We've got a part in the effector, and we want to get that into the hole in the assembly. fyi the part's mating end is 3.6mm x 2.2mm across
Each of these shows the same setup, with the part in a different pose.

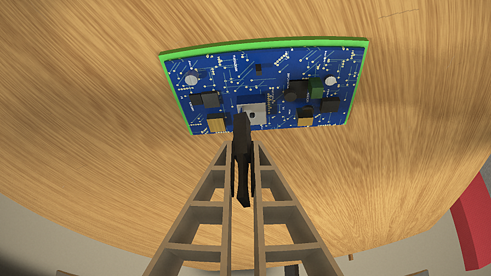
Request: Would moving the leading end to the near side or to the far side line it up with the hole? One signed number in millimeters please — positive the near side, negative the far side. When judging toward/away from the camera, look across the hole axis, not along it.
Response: -5.1
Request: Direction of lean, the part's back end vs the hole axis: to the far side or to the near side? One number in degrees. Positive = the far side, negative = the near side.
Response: -3.0
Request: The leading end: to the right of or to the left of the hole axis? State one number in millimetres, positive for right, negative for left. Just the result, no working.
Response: -5.0
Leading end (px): [241, 110]
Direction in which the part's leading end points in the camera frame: [-0.01, -0.75, 0.66]

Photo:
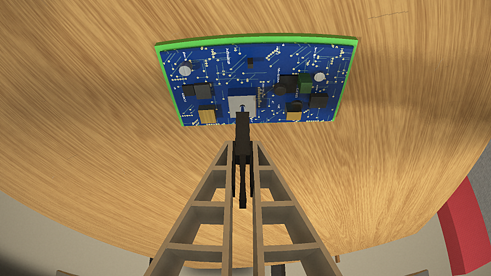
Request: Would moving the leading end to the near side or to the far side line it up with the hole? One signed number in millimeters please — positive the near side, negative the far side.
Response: -6.0
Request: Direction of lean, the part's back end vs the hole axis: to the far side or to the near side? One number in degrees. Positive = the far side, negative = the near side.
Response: 0.0
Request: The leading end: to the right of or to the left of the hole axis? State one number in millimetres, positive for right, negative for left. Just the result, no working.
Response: 0.0
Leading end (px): [242, 108]
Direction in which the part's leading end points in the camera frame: [0.00, -0.78, 0.62]

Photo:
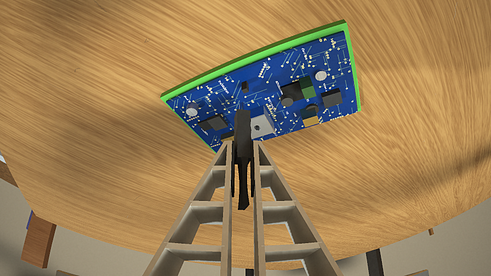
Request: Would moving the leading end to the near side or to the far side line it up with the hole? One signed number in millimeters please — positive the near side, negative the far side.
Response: -17.2
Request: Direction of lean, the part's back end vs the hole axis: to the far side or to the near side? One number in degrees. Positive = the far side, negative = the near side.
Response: 7.1
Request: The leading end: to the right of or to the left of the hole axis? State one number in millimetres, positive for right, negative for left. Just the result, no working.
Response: -7.1
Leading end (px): [241, 104]
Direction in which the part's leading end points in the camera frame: [-0.01, -0.85, 0.52]

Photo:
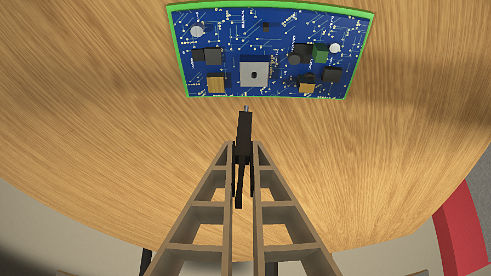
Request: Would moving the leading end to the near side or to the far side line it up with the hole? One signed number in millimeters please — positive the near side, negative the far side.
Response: 8.7
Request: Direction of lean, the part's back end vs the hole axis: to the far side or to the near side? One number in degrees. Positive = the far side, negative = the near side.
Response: 0.2
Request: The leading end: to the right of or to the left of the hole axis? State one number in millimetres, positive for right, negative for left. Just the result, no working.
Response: -3.8
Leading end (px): [246, 107]
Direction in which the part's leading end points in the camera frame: [0.07, -0.80, 0.60]

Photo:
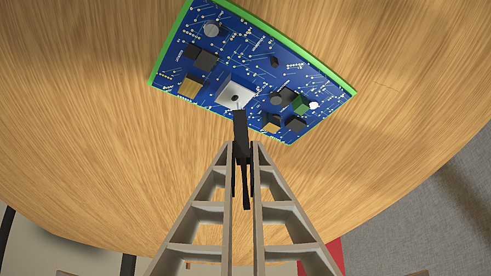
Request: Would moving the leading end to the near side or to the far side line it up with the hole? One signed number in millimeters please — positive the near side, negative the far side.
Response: 1.2
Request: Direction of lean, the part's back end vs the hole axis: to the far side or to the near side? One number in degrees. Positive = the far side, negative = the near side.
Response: 7.3
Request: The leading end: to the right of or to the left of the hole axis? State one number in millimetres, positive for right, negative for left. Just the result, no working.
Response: 1.9
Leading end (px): [238, 104]
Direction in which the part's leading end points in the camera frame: [-0.07, -0.86, 0.51]

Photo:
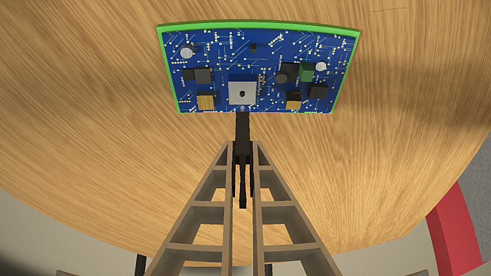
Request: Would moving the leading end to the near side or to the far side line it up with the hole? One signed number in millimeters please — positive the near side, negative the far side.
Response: 0.0
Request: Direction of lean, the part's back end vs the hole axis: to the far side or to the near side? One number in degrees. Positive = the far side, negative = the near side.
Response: 0.0
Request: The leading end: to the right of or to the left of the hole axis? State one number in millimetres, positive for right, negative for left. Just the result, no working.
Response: 0.0
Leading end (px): [242, 108]
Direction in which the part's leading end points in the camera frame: [0.00, -0.78, 0.62]

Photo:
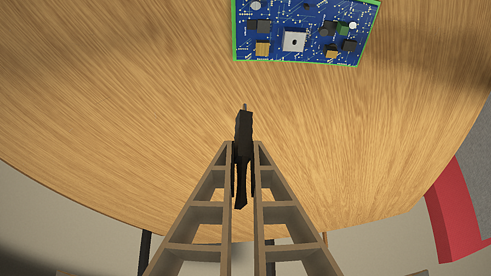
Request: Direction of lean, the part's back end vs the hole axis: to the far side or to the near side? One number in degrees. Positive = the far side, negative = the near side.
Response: 0.3
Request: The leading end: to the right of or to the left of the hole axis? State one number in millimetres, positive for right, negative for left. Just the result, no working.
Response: -32.0
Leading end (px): [244, 105]
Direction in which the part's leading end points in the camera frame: [0.03, -0.83, 0.56]

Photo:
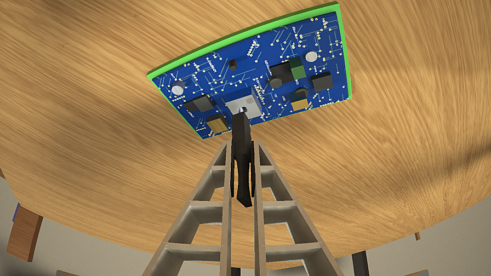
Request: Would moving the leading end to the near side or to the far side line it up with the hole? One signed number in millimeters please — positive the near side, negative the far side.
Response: -4.0
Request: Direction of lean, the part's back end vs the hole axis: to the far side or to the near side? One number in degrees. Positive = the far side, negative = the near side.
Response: -3.0
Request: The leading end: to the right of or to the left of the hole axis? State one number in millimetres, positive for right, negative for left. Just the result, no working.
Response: -1.8
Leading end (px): [240, 110]
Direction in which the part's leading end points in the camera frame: [-0.03, -0.75, 0.66]
